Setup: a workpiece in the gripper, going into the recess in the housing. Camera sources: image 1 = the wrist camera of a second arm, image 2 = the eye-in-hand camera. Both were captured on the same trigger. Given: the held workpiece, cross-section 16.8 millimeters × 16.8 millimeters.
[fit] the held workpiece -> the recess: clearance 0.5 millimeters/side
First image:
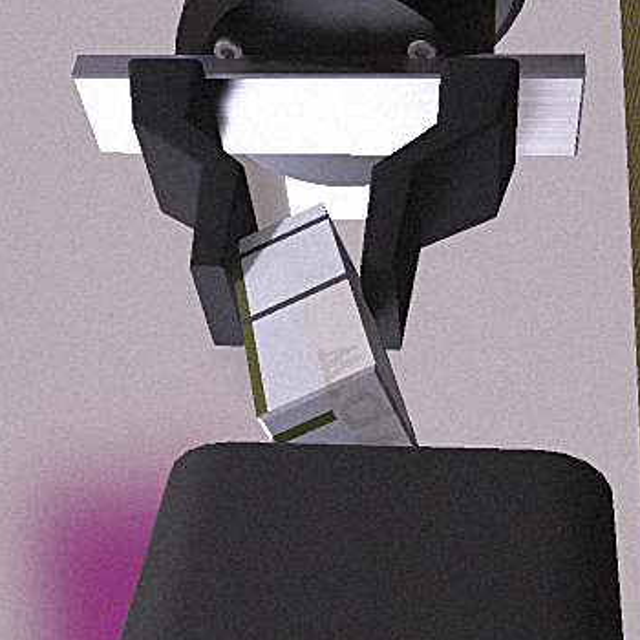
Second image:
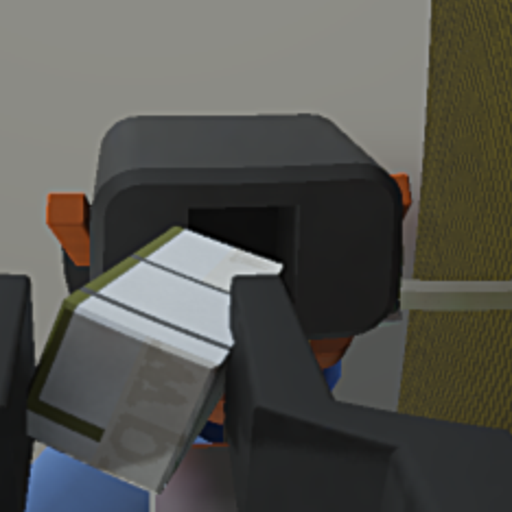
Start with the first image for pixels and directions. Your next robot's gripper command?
Swing the workpiece's rear end 15° right and 10° towards the camera, pivoting on its tip. Twist it 19° counterclockwise, as seen from its rear end. Shift the workpiece 7 mm right. Then guide it straight in.

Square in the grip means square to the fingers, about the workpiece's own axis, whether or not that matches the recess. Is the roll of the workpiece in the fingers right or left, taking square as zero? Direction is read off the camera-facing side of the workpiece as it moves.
Left
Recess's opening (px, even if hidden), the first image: [381, 529]
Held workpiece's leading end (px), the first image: [342, 438]
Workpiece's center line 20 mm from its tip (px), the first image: [320, 356]
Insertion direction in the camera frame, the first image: [-0.10, 0.69, -0.72]
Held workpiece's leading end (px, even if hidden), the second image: [209, 294]
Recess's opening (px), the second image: [242, 257]
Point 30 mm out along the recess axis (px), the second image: [268, 329]
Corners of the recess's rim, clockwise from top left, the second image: [188, 207], [299, 205], [295, 303], [185, 307]
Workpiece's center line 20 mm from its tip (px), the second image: [177, 329]
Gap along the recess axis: 14 mm
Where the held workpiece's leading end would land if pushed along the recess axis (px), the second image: [202, 262]
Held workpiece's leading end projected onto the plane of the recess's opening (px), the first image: [328, 523]

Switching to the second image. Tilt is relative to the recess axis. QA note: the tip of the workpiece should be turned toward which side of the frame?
Left

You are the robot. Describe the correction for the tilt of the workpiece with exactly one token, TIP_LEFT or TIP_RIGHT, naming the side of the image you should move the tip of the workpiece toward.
TIP_LEFT
